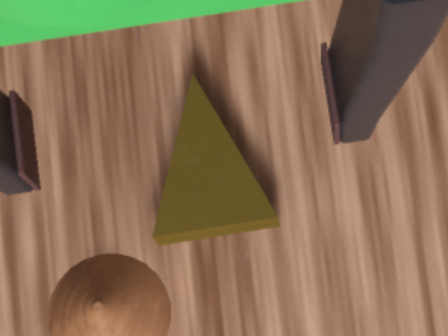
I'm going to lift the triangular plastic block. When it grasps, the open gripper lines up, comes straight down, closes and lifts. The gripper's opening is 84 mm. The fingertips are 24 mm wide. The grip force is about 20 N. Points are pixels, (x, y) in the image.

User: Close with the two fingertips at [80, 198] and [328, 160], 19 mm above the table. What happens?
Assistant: A finger catches its edge, and pushes it aside.
